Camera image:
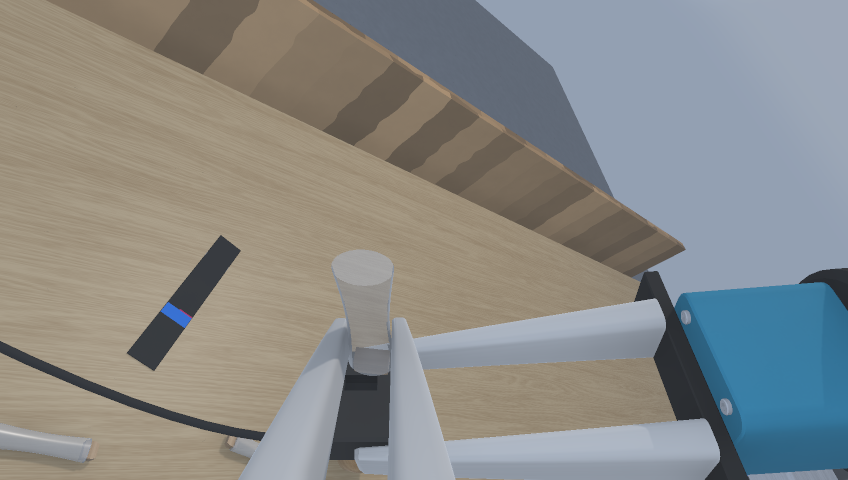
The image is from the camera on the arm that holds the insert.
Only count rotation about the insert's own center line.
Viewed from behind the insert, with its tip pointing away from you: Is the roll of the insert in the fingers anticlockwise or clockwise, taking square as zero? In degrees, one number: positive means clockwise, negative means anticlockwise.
+7
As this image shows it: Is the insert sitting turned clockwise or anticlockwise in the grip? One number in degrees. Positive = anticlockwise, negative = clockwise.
-7
